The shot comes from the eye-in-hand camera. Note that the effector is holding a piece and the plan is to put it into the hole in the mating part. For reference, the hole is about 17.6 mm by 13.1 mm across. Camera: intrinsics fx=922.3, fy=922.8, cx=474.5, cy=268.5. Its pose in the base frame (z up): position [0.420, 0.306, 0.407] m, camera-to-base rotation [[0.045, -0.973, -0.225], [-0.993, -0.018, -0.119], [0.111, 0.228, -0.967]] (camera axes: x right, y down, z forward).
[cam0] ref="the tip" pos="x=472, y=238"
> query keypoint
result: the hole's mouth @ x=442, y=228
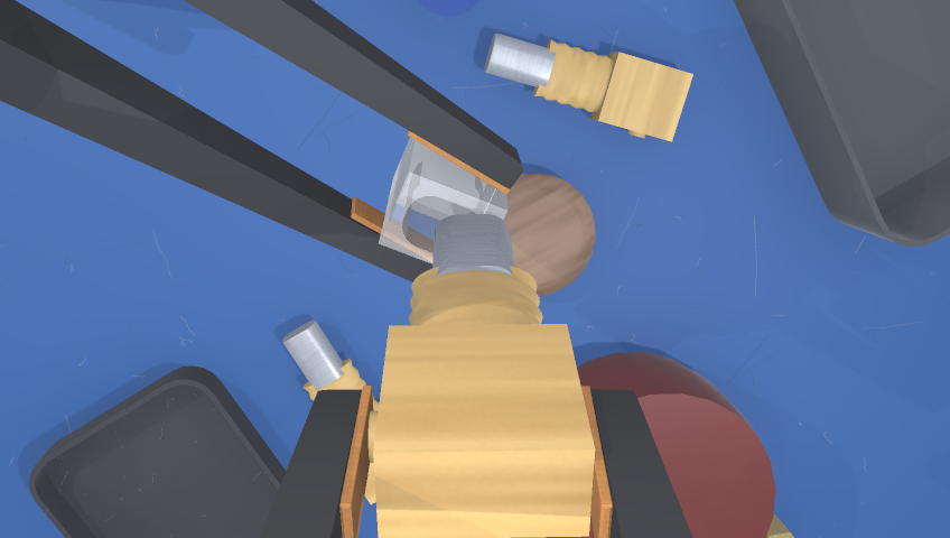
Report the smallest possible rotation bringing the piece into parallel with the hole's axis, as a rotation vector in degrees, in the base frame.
[-1, -2, 0]
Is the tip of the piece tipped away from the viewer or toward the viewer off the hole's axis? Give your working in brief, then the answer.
If it were straight, the piece would be seen about 26° from end-on
It's seen about 24° from end-on
Its tail end leans 26 - 24 = 2° toward the viewer, so its tip points away from the viewer
Answer: Away
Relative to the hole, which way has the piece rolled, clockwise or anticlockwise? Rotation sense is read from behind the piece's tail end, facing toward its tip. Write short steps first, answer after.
Across its tip, its midline runs from x=435, y=239 to x=508, y=238
Matched to the hole, that would run from x=438, y=226 to x=505, y=251
So it's rolled about 23° anticlockwise
Answer: Anticlockwise
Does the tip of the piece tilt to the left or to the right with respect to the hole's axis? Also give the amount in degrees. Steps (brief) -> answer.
Tip at x=472, y=238
50 mm back along its center line: x=477, y=357
If it were straight, that would be at x=469, y=363
The difference has a component of 7.4 px to the right
At about 5.76 px/mm, that's 7.4 / 5.76 = 1.3 mm
Its tail end leans asin(1.3 / 50) = 1° that way, so its tip points to the left
Answer: Left, 1°
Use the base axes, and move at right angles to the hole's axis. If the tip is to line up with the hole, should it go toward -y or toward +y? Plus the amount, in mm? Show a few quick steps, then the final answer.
Move to the right ≈ -6.7 mm, along [-0.01, -0.99, 0.10]
Move away from the viewer ≈ -1.8 mm, along [-0.97, -0.02, -0.25]
y: -6.7 × -0.99 + -1.8 × -0.02 = 6.7 mm
Answer: +y, 6.7 mm
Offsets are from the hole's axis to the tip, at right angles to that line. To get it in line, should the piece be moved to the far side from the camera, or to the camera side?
To the camera side, 1.8 mm.
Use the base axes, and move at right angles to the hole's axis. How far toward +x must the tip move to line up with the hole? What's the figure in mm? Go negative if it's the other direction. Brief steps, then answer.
Move to the right ≈ -6.7 mm, along [-0.01, -0.99, 0.10]
Move away from the viewer ≈ -1.8 mm, along [-0.97, -0.02, -0.25]
x: -6.7 × -0.01 + -1.8 × -0.97 = 1.8 mm
Answer: 1.8
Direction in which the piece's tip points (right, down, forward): [-0.02, -0.44, 0.90]
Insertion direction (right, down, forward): [0.01, -0.46, 0.89]
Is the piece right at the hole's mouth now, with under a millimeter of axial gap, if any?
Yes
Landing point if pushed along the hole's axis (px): x=472, y=237
